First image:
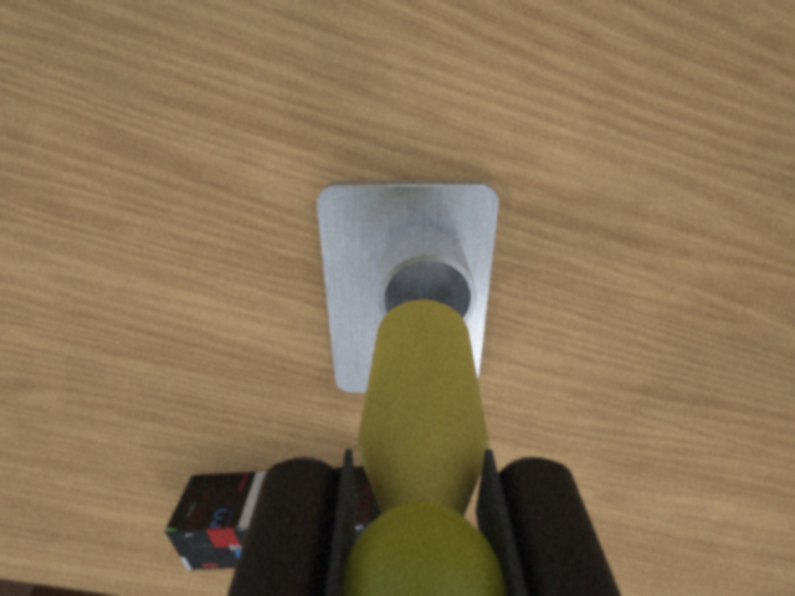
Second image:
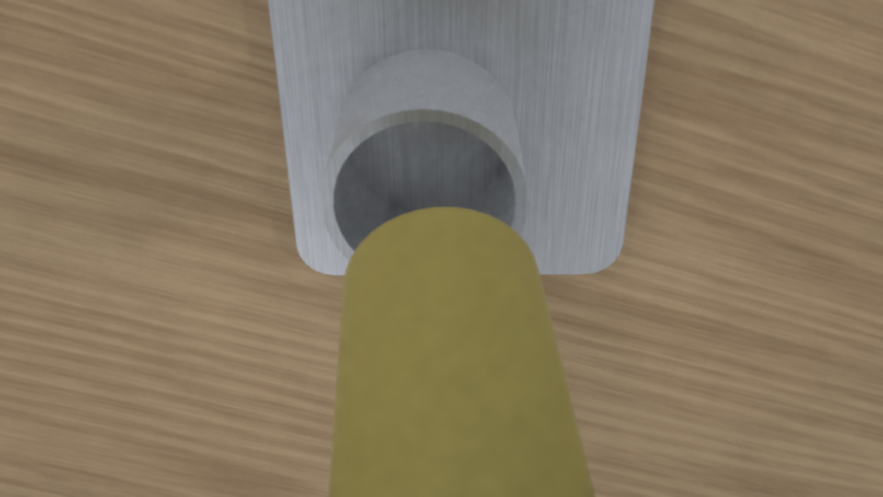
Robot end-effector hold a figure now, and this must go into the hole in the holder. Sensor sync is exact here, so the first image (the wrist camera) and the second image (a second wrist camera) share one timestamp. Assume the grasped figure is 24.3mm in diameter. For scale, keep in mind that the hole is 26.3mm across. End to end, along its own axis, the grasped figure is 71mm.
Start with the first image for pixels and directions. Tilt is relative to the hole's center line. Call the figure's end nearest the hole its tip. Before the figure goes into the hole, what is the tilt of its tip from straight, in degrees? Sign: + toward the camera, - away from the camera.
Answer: -2.6°

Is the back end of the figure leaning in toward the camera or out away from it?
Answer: toward

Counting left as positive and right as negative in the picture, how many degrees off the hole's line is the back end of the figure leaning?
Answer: 2.8°

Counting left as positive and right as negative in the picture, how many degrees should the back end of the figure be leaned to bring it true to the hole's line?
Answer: -2.8°
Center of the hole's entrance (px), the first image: (427, 300)
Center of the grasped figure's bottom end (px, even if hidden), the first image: (422, 339)
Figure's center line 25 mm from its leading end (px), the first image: (422, 406)
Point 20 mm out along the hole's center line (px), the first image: (432, 338)
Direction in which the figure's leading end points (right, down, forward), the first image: [0.05, -0.47, 0.88]
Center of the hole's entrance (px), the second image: (424, 205)
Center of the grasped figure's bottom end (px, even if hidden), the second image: (441, 288)
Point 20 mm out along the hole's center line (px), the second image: (421, 285)
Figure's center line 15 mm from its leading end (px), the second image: (449, 371)
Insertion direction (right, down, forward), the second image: [0.00, -0.54, 0.84]
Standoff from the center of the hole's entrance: 20.5 mm
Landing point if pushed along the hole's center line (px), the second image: (441, 205)
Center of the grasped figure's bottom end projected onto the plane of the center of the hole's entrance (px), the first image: (419, 300)

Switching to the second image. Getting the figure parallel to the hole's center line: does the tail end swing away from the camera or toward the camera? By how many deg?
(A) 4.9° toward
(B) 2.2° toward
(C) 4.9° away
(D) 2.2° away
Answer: B
